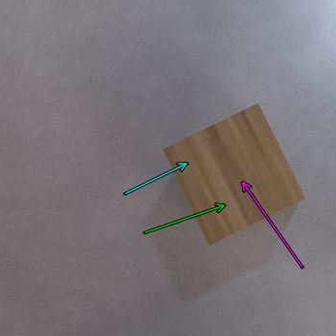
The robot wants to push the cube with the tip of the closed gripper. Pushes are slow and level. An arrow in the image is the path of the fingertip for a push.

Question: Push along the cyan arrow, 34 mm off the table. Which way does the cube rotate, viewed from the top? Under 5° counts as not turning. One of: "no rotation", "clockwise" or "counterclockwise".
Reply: clockwise

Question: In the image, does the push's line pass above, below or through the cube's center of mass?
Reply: Above it

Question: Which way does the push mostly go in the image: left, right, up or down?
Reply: right

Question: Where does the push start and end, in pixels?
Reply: From [125, 193] to [186, 163]
